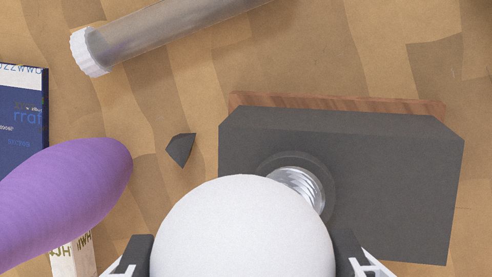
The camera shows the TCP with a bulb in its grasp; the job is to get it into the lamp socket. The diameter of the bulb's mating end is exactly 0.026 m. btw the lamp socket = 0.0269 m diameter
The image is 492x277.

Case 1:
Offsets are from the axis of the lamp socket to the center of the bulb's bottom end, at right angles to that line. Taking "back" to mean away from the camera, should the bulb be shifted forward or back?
back
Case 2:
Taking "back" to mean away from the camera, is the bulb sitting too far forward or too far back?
too far forward
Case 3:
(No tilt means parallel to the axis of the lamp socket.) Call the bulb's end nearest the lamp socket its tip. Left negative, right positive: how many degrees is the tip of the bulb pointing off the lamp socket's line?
10°
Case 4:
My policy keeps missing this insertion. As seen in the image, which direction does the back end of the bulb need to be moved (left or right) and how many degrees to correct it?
Right, 10 degrees
